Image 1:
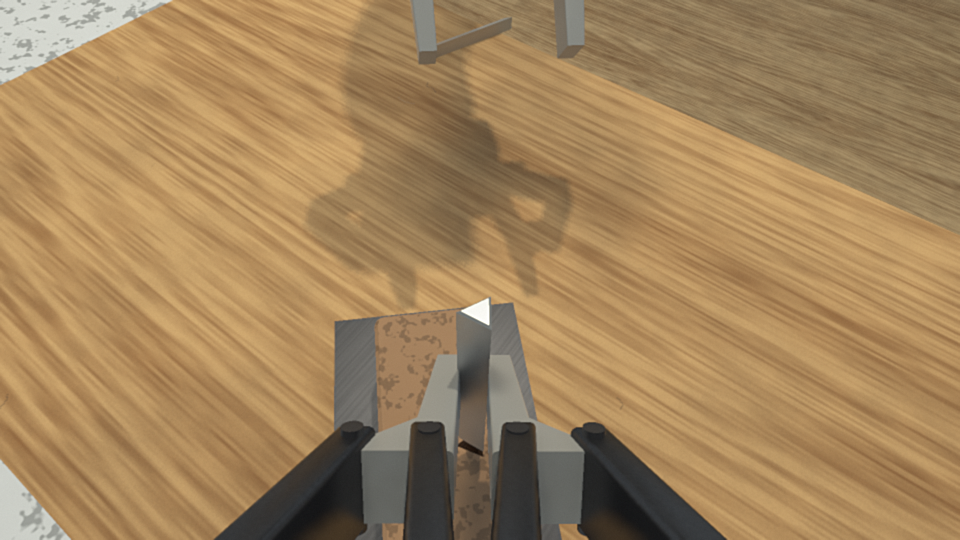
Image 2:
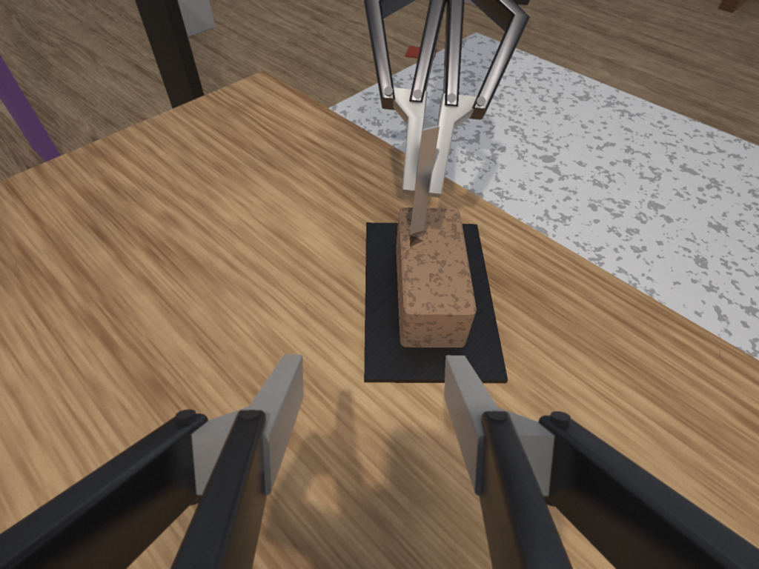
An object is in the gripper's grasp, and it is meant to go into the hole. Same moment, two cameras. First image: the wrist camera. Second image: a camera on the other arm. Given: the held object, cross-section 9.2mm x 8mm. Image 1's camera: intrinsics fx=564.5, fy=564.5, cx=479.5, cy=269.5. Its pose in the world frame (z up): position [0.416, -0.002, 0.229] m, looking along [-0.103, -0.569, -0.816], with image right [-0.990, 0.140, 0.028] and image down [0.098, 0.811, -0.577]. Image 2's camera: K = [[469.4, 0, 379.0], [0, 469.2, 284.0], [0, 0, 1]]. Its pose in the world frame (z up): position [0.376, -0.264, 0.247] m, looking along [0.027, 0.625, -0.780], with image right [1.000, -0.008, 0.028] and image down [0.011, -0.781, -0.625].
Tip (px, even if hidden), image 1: (475,438)
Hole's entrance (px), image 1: (472,443)
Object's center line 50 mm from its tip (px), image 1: (477,363)
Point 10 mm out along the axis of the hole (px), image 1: (473,433)
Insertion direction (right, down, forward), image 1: [-0.03, 0.58, 0.82]
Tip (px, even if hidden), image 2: (414,230)
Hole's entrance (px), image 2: (414,240)
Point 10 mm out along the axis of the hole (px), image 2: (415,228)
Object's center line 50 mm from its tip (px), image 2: (423,164)
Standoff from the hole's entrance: 8 mm
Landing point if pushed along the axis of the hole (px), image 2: (413,239)
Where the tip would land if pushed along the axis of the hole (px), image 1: (474,446)
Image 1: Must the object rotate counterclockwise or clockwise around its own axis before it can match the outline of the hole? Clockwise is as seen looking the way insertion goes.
Counterclockwise
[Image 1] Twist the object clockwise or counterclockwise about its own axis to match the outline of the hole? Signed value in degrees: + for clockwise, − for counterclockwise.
-8
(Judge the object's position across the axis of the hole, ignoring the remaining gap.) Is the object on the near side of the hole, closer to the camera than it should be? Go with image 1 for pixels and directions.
Yes
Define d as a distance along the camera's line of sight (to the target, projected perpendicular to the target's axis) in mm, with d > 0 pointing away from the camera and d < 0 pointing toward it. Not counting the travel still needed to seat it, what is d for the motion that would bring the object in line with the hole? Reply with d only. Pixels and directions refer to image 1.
1
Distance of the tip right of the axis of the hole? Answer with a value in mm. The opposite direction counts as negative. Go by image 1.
1
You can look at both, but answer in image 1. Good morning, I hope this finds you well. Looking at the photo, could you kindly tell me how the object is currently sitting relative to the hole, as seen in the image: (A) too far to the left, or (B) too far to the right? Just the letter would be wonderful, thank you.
B
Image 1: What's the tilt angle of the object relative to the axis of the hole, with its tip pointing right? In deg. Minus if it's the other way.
1
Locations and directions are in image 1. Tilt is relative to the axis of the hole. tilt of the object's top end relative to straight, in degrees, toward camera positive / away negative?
-3°
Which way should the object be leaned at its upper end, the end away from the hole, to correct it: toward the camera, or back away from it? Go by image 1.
Toward the camera
